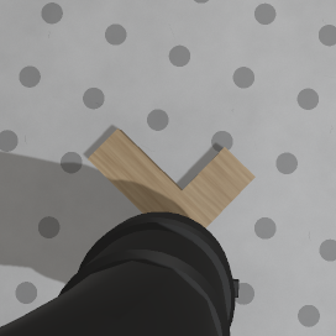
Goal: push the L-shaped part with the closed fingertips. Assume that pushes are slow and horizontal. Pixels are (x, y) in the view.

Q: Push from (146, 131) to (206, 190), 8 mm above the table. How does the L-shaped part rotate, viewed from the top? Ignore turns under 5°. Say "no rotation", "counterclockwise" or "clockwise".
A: clockwise
